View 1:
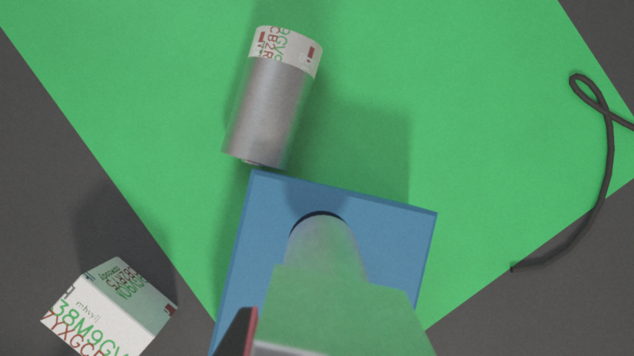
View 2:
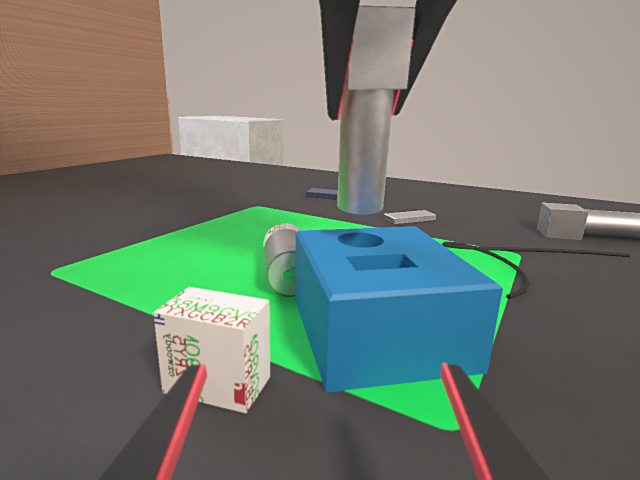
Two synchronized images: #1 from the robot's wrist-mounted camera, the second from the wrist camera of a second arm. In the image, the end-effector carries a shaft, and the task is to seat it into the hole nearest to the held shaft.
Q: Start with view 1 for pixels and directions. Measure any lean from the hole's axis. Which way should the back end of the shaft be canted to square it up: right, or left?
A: It should be canted right.

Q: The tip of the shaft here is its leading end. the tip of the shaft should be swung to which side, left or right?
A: left

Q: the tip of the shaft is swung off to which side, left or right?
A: right

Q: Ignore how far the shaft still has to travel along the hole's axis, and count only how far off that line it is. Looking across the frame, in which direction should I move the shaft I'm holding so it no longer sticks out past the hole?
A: To the right.

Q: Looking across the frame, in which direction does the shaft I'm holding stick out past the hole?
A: To the left.

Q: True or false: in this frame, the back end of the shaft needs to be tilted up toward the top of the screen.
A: True

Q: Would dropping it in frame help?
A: Yes

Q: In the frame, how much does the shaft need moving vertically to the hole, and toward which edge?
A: 1.1 mm, toward the bottom edge
